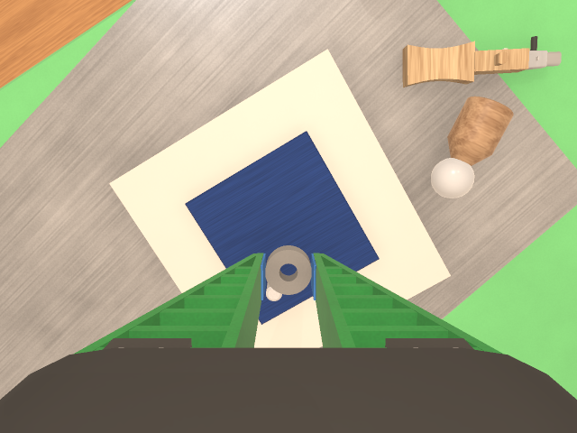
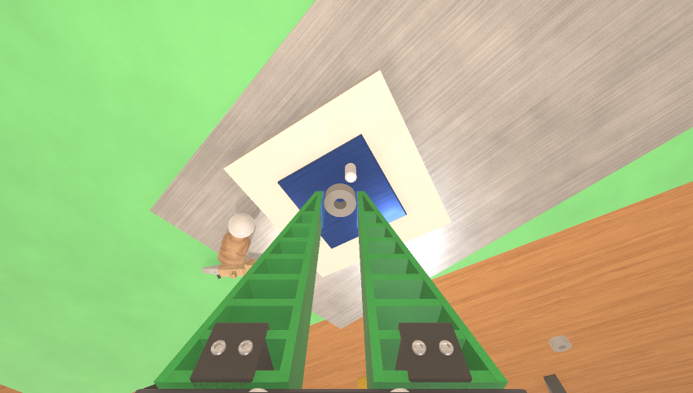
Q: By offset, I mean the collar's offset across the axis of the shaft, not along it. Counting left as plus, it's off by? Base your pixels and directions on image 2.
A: 6.9 mm
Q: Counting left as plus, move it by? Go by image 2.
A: -6.9 mm
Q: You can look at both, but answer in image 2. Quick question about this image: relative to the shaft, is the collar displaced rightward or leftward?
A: It's displaced leftward.
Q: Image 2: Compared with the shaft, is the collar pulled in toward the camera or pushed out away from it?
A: Pushed out
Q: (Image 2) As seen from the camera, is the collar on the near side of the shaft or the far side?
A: far
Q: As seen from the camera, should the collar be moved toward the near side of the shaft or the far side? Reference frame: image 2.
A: near
